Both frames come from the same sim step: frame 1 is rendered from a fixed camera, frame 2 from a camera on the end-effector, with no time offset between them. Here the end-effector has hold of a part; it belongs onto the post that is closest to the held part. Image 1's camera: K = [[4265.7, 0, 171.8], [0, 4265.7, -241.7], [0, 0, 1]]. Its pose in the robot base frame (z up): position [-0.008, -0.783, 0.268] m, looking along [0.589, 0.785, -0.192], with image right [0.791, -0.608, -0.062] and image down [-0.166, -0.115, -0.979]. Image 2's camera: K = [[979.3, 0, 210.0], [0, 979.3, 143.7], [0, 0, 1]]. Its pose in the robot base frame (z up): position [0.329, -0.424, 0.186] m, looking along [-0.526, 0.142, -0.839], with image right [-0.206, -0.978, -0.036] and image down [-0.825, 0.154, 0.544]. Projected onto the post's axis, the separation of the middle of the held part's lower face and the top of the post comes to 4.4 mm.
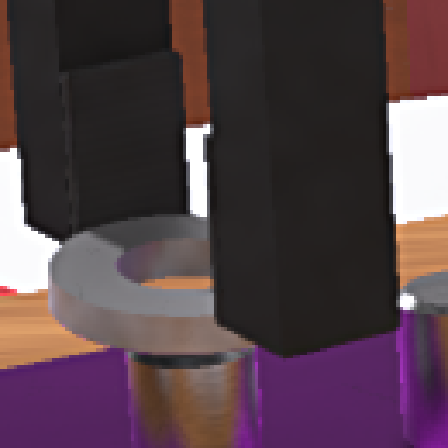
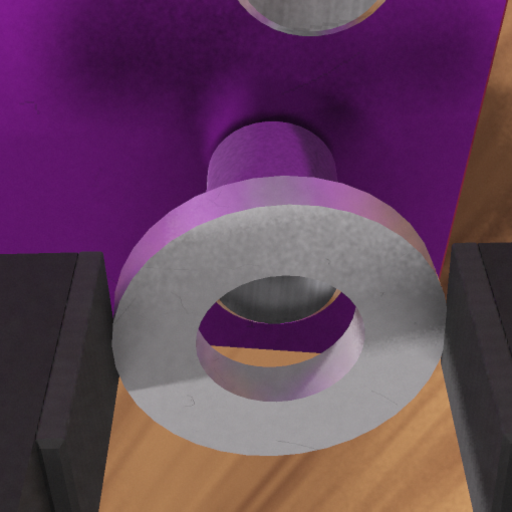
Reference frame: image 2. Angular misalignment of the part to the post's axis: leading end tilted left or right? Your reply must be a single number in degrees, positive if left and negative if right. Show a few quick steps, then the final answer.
Leading end at (275, 307)
10 mm back along its center line: (286, 384)
If it were straight, that would be at (277, 385)
The difference has a component of 9.2 px right
At about 11.42 px/mm, that's 9.2 / 11.42 = 0.8 mm
Its tail end leans asin(0.8 / 10) = 5° that way, so its leading end points left
=> 5
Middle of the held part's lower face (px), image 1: (186, 302)
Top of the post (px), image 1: (190, 339)
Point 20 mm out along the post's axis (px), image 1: (179, 168)
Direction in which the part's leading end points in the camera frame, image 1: [0.01, 0.97, 0.25]
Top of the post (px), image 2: (274, 275)
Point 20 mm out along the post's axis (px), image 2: (279, 434)
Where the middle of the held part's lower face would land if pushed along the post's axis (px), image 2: (274, 278)
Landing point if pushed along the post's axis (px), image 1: (188, 339)

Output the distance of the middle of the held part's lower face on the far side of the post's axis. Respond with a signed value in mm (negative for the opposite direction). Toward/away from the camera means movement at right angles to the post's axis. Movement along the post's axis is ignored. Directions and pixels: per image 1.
-0.1
